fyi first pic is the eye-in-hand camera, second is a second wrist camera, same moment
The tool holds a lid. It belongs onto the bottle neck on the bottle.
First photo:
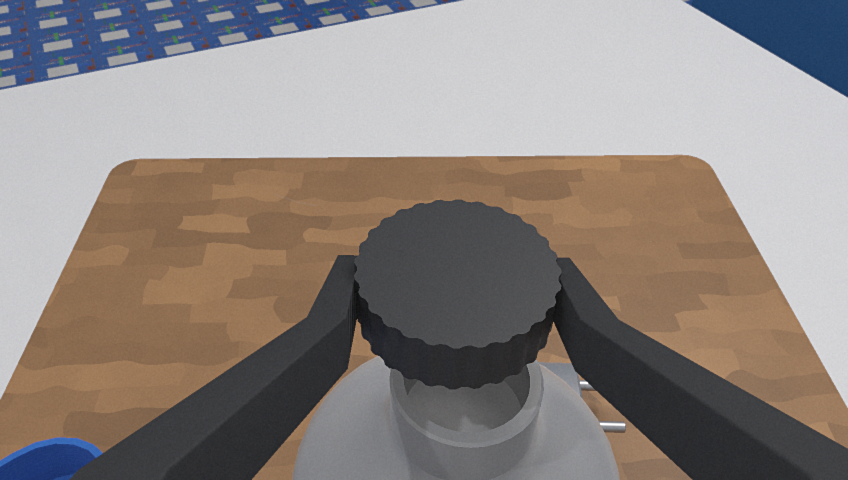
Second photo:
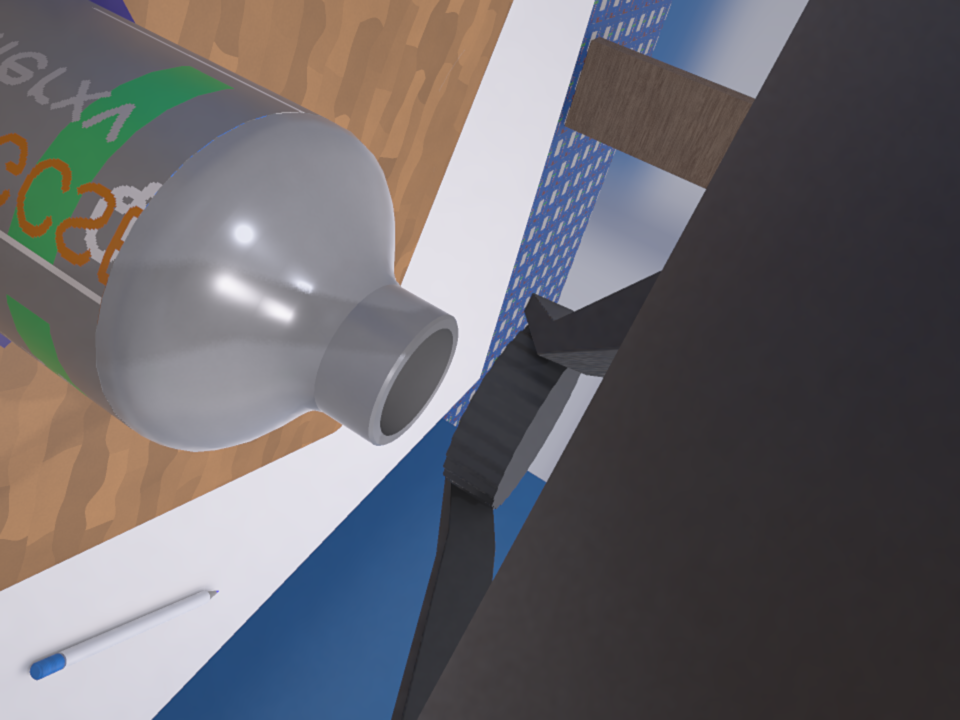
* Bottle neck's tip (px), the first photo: x=466, y=376
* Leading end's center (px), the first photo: x=454, y=307
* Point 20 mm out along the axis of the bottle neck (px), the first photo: x=473, y=312
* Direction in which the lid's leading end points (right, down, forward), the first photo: [-0.02, 0.73, 0.69]
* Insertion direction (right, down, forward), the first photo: [-0.02, 0.73, 0.69]
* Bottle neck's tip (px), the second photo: x=418, y=382
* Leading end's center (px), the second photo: x=494, y=401
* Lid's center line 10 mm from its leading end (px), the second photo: x=534, y=425
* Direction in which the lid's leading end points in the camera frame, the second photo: [-0.84, -0.48, 0.25]
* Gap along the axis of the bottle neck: 15.2 mm
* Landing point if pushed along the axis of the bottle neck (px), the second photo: x=434, y=366
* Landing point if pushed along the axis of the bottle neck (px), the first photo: x=450, y=355
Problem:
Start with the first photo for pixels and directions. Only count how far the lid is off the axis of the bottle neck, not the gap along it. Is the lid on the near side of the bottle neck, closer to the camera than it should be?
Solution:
No
